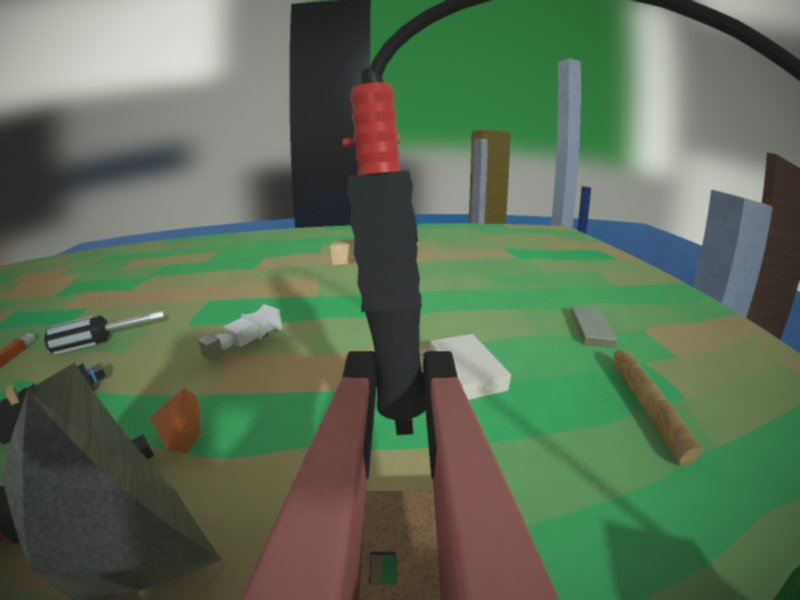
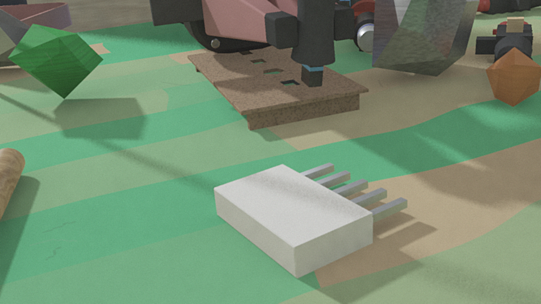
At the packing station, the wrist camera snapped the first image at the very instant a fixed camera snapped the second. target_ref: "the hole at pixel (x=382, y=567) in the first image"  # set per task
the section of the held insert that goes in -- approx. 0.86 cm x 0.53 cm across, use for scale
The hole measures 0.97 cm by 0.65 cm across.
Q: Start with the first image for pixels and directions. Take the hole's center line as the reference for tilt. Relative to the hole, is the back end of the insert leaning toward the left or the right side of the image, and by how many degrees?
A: Toward the left side, 5 degrees
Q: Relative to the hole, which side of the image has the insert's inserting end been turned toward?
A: Right
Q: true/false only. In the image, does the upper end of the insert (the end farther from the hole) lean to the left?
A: true
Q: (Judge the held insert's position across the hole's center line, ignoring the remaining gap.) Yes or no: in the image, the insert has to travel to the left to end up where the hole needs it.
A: Yes
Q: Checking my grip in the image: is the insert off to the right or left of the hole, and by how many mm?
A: Right, 6.8 mm
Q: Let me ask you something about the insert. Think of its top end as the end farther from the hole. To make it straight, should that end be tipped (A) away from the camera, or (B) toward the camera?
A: B
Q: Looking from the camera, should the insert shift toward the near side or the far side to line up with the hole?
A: Near side
